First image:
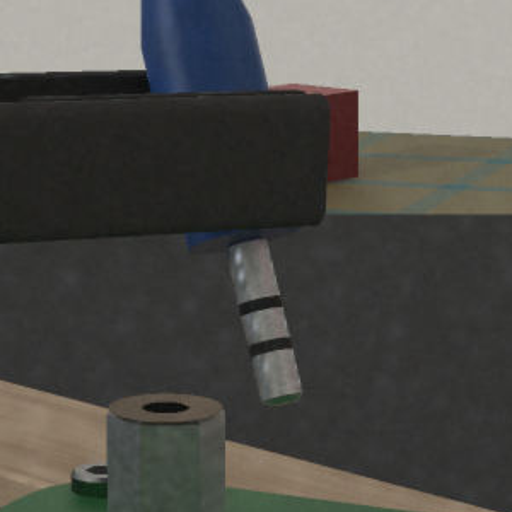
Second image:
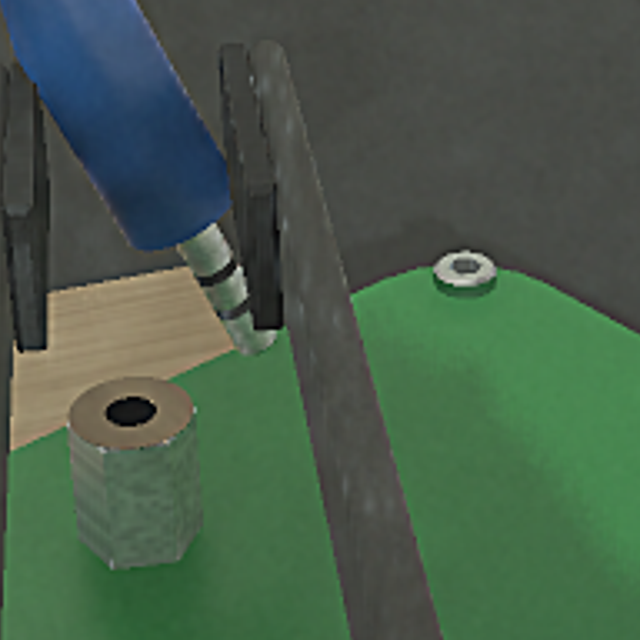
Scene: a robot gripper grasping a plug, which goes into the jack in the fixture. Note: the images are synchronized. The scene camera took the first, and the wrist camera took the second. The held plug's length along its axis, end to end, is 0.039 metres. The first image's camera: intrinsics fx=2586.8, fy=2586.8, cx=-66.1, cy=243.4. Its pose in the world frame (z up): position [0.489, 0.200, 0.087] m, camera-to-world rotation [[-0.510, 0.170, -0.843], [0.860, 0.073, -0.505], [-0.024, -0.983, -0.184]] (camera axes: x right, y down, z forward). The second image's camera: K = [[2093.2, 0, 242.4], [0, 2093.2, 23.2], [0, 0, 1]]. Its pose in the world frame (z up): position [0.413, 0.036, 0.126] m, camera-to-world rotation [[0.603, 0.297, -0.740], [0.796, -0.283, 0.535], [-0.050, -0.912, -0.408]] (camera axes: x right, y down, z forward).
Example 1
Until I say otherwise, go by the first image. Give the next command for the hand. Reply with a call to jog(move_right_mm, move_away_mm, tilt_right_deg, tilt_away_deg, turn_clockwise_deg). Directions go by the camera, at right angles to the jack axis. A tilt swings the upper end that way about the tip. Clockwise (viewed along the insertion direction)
jog(-9.8, 6.3, 13, -19, 0)
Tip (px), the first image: (283, 403)
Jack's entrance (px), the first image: (165, 408)
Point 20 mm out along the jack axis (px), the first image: (163, 175)
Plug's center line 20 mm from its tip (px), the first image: (228, 169)
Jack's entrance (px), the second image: (130, 412)
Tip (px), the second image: (260, 345)
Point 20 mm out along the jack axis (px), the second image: (111, 185)
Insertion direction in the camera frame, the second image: [0.05, 0.91, 0.41]
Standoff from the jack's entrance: 2.0 mm
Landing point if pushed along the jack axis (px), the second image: (261, 366)
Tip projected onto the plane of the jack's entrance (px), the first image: (283, 427)
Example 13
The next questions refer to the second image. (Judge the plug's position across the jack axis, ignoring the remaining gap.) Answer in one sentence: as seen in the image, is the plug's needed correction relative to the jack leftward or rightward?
Its needed correction is leftward.
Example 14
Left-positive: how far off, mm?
-10.5 mm
